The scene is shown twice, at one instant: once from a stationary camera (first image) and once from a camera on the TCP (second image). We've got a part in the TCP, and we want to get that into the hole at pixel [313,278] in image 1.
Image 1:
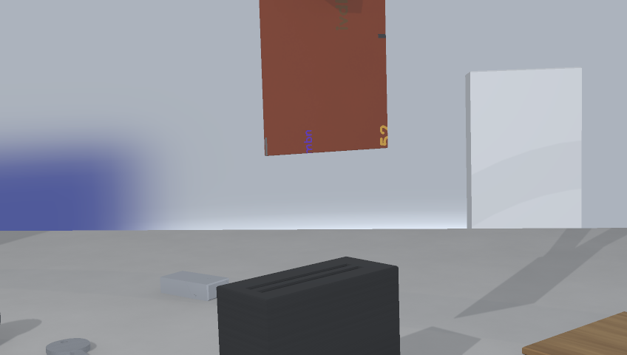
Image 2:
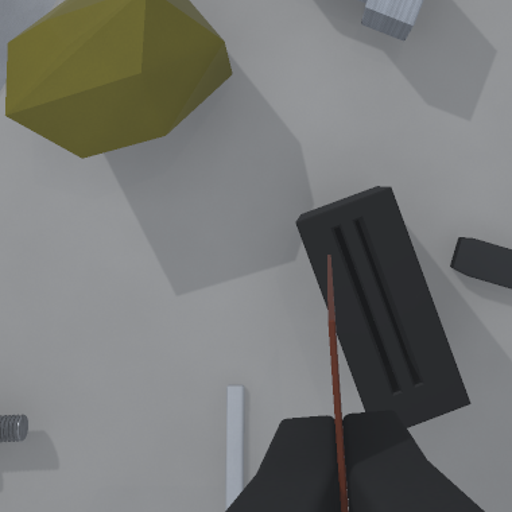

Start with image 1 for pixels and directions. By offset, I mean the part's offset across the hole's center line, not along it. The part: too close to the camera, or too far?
Too close

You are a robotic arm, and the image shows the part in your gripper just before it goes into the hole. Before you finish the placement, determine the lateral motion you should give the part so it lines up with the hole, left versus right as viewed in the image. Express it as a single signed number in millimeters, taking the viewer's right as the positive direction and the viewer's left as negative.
-7.9 mm
